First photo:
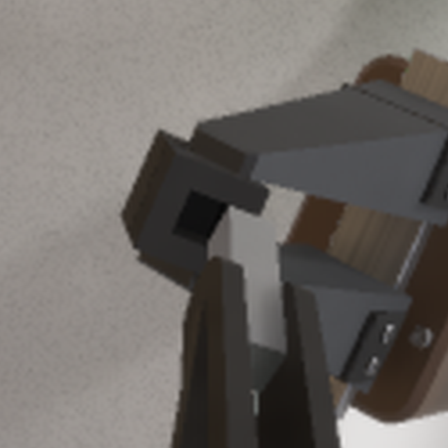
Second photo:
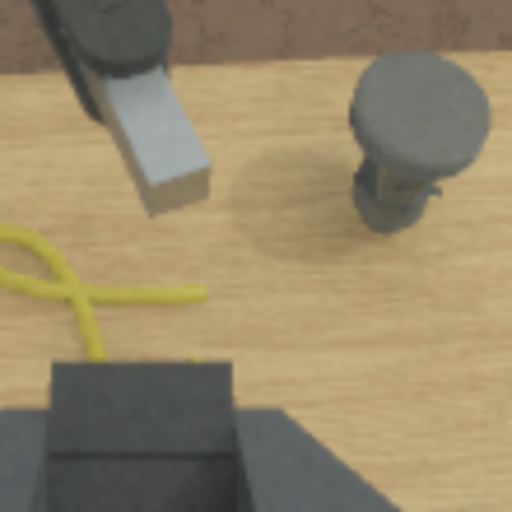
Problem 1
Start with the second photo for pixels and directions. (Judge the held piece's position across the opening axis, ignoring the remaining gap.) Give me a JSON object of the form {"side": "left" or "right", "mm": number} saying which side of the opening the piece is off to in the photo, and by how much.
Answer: {"side": "right", "mm": 4.4}
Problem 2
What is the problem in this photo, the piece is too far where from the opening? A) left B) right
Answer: B
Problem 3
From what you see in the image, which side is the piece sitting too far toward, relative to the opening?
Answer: The right
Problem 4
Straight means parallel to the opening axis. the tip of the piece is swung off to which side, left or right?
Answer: right
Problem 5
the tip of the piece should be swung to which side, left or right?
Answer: left
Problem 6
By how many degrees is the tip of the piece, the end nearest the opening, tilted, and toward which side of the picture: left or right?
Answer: 22° to the right
